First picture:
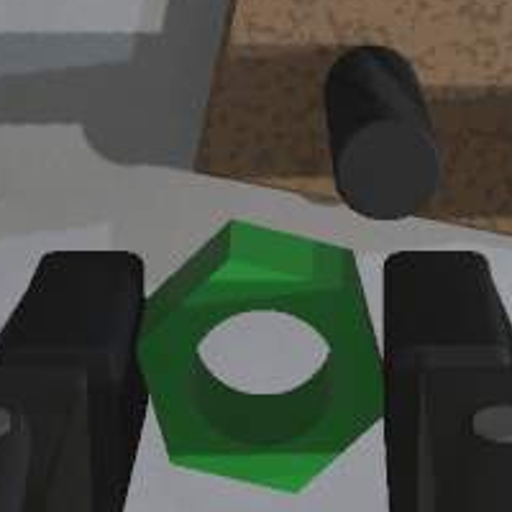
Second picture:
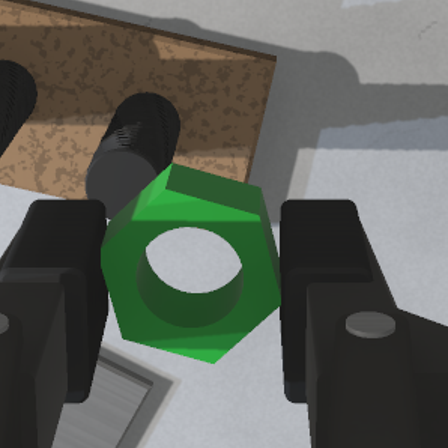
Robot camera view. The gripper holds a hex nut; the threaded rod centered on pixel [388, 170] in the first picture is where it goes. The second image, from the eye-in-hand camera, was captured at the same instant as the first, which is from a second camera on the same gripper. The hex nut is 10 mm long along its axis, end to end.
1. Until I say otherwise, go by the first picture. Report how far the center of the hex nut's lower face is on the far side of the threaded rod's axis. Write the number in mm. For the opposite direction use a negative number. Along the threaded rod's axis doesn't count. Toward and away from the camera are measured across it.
+2.8

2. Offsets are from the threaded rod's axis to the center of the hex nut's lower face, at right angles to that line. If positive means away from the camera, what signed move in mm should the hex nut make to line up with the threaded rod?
-2.8 mm
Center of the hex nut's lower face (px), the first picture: x=263, y=330
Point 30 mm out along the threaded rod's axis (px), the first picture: x=409, y=272
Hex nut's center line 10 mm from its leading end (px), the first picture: x=263, y=378
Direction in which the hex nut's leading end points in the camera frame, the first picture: [-0.03, -0.27, 0.96]
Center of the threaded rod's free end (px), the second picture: x=122, y=186
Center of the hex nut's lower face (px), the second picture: x=195, y=245
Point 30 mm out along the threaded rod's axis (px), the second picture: x=93, y=264
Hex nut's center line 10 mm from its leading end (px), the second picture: x=189, y=277
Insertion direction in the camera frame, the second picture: [0.04, -0.25, 0.97]
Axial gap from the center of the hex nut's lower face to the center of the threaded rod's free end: 33.5 mm
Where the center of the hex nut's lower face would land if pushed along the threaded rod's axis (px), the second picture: x=212, y=161
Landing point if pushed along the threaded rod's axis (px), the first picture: x=263, y=208
